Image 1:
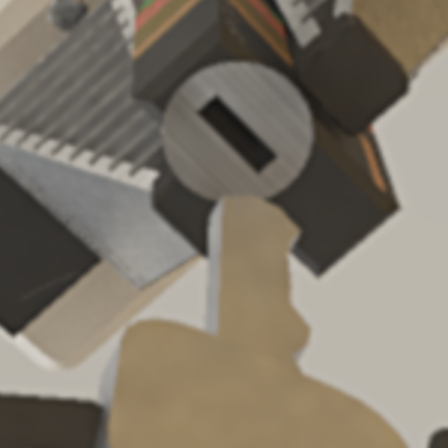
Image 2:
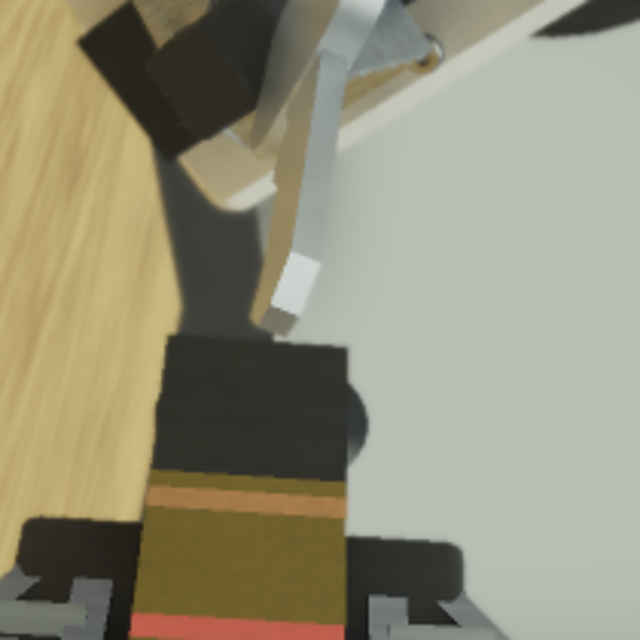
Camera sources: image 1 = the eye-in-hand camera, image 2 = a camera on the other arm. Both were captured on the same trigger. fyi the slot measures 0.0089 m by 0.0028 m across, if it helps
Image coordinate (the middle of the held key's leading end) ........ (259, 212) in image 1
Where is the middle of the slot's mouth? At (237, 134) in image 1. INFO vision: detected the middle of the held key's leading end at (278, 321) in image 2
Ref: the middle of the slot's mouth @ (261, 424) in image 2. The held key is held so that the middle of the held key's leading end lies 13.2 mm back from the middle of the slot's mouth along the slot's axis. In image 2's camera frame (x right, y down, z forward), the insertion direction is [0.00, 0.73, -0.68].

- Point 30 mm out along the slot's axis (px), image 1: (254, 263)
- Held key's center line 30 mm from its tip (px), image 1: (260, 384)
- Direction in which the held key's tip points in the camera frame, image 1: [-0.07, -0.49, 0.87]
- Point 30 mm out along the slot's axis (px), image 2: (278, 150)
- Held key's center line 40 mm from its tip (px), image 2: (325, 18)
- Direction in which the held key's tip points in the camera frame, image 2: [-0.07, 0.73, -0.68]
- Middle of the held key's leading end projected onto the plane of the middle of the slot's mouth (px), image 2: (270, 453)
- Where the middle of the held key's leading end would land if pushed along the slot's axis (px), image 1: (251, 159)
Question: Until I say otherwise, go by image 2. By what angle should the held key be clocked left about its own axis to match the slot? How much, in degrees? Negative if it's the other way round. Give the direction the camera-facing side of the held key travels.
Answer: 21
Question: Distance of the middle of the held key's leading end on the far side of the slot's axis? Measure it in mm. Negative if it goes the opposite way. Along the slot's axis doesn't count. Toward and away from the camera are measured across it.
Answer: 2.9
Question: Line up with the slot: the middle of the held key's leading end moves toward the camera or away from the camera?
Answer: Toward
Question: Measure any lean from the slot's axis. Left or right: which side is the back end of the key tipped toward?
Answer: Right
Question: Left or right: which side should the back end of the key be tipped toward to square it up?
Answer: Left
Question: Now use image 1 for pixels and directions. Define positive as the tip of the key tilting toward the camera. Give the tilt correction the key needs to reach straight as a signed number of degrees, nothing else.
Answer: -2
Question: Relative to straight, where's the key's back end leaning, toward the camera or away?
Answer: It's leaning away from the camera.
